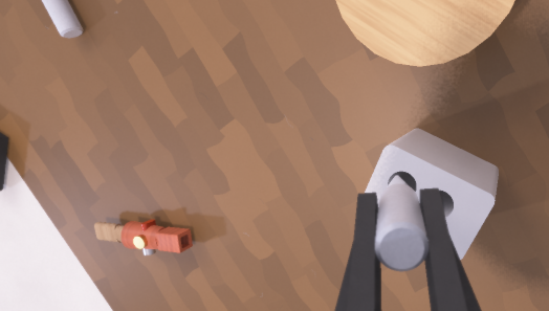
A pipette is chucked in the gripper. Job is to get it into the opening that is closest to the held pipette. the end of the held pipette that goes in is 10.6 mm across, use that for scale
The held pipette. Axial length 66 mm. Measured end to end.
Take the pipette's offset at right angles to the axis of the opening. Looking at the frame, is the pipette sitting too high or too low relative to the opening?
Too high

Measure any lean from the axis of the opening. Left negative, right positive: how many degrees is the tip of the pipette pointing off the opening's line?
-15°

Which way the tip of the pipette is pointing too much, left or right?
It points too much to the left.

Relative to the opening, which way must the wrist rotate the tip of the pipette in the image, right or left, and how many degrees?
Right, 15 degrees
